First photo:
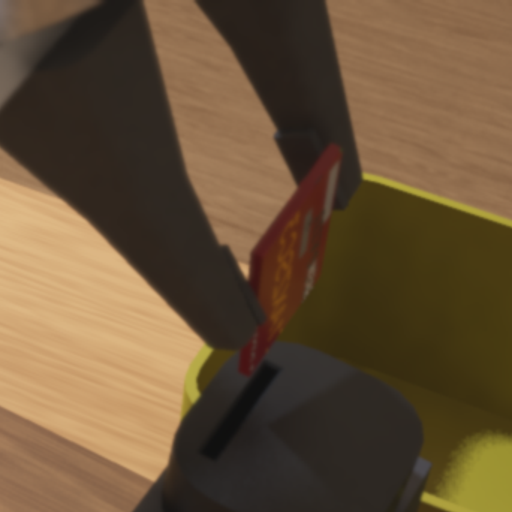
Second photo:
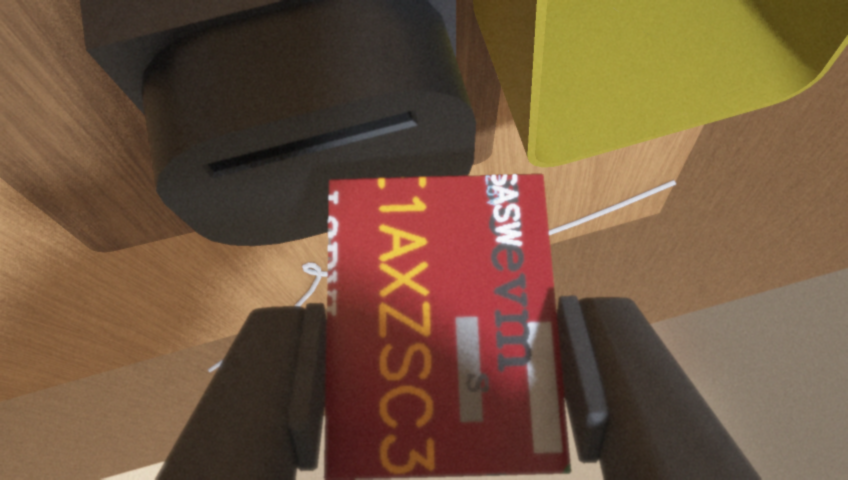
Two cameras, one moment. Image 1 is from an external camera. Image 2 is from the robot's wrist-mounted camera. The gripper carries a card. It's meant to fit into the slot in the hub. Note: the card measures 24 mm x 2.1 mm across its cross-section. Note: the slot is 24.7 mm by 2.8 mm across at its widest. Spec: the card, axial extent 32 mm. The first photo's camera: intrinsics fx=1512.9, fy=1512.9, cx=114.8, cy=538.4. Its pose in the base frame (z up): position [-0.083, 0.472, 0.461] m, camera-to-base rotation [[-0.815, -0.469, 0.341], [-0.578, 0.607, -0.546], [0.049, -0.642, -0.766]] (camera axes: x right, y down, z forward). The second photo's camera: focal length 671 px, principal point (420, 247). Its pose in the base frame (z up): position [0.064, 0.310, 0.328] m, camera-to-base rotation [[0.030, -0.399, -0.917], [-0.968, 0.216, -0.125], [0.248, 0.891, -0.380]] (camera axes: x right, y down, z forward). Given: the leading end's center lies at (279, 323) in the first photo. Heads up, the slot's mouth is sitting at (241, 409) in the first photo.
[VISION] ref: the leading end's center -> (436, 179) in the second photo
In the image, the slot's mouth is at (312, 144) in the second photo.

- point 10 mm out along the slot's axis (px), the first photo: (252, 366)
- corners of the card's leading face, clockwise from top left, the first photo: (309, 271), (320, 276), (248, 378), (237, 372)
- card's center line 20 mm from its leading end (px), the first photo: (290, 248)
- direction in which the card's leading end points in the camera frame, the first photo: [0.01, 0.45, 0.89]
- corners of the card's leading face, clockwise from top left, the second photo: (329, 178), (543, 172), (540, 180), (332, 186)
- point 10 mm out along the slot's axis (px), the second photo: (330, 221)
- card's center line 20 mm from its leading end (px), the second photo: (442, 355)
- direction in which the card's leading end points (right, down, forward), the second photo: [-0.03, -0.95, 0.32]
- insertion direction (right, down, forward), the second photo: [-0.25, -0.92, 0.31]
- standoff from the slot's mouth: 8.8 mm
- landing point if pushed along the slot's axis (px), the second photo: (416, 113)
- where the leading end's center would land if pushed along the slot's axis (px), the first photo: (269, 361)

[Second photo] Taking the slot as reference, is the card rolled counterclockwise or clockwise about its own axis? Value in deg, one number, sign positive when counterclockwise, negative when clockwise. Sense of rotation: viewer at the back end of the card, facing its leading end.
-2

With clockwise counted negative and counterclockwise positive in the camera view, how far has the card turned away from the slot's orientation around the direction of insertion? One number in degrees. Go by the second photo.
-2°

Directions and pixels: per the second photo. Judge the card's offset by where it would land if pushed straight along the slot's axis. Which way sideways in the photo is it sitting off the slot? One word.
right

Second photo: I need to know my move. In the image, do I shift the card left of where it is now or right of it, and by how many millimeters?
Left of it, 12.9 mm

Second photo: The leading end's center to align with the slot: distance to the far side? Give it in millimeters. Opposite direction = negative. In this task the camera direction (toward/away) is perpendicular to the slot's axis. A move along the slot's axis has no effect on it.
1.1

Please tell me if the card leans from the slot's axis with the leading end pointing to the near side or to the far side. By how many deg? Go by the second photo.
1° to the far side

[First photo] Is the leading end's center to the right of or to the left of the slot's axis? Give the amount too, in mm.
2.4 mm right

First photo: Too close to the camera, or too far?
Too far.

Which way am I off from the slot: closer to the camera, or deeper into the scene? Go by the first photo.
Deeper into the scene.
